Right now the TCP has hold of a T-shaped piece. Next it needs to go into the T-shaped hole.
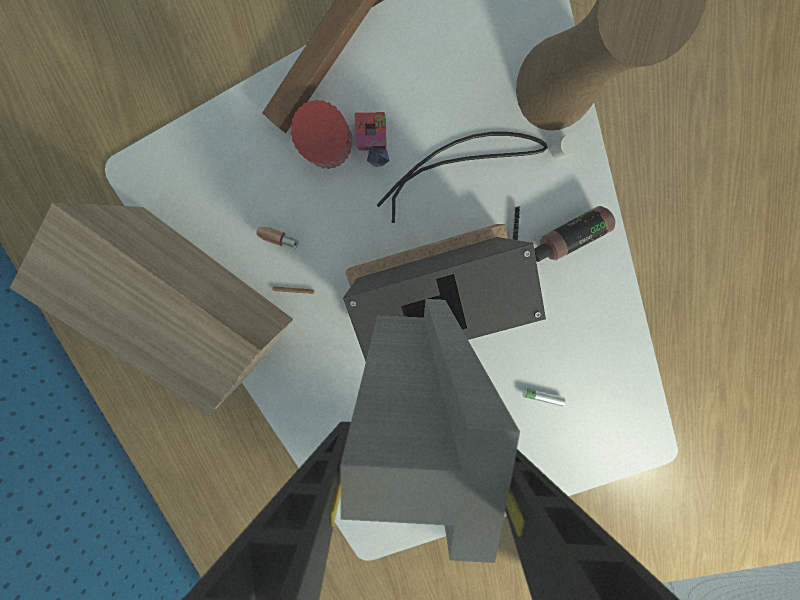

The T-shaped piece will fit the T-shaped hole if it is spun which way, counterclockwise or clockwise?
counterclockwise
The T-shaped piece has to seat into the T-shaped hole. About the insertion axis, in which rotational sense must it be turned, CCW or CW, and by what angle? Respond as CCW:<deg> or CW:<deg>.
CCW:19
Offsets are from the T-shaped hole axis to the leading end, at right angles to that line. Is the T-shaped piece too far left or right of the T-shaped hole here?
left
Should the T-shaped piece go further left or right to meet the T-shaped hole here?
right
